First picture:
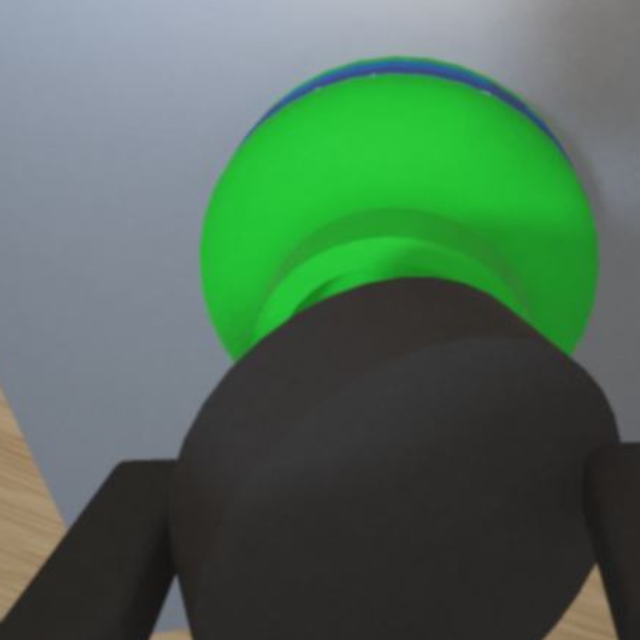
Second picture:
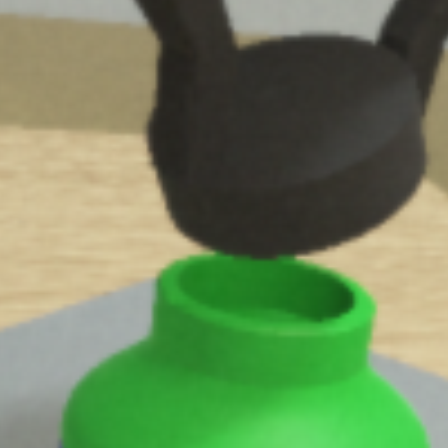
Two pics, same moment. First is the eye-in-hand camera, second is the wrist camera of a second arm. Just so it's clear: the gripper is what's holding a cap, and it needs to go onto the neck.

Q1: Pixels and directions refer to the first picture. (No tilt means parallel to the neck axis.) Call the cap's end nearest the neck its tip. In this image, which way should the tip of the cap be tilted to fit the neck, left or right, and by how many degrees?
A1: Right, 26 degrees
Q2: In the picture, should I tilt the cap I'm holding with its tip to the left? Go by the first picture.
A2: No
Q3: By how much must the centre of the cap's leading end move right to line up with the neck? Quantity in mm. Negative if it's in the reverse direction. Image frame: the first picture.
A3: +1.1
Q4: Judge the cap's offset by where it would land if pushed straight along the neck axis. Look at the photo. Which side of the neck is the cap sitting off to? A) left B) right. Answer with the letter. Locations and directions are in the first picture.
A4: A
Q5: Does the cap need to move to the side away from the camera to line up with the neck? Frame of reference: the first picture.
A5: Yes
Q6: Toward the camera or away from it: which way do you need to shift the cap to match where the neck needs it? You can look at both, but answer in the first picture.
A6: Away
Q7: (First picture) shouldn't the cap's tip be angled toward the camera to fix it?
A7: yes
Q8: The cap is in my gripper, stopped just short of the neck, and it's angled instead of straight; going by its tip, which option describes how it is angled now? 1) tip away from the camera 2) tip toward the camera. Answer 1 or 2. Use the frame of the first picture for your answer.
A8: 1
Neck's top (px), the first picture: (393, 369)
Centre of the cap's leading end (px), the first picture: (377, 464)
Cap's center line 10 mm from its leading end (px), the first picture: (416, 523)
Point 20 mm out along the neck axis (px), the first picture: (387, 470)
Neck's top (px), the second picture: (267, 288)
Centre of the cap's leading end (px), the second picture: (295, 175)
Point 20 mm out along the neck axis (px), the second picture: (280, 182)
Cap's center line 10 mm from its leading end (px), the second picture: (284, 127)
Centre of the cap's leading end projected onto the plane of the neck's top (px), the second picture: (279, 291)
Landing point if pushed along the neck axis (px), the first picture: (386, 354)
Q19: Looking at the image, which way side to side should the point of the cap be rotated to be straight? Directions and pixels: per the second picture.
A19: Left
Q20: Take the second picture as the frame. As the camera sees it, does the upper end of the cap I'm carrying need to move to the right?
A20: Yes
